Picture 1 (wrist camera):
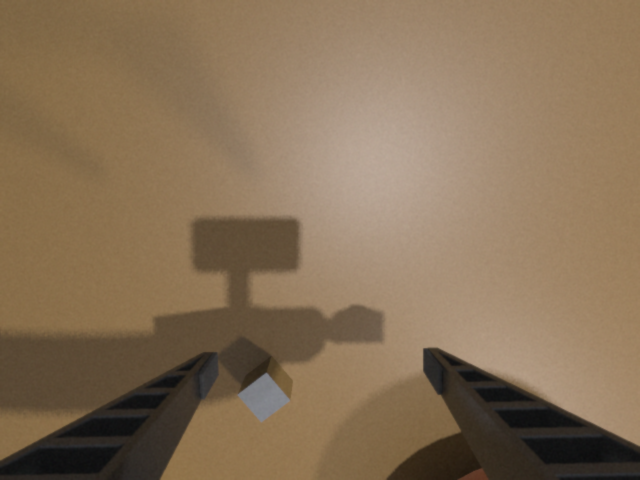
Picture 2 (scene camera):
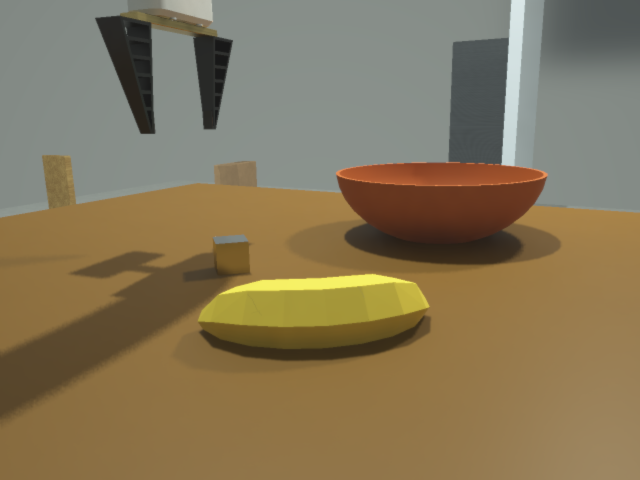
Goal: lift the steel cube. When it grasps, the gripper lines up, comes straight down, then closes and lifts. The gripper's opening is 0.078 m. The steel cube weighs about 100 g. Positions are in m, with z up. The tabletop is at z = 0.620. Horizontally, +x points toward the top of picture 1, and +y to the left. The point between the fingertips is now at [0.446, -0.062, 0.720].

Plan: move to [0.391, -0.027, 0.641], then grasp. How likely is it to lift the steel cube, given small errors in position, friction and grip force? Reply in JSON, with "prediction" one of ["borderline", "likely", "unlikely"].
{"prediction": "borderline"}

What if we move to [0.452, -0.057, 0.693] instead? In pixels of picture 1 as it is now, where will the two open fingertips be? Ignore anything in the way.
[225, 323] and [394, 320]

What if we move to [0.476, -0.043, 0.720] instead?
[166, 287] and [375, 284]

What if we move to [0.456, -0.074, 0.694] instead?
[261, 315] and [432, 312]

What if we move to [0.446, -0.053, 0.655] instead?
[236, 308] and [371, 306]

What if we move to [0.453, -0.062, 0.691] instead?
[236, 319] and [403, 316]

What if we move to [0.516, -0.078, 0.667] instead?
[276, 184] and [427, 182]
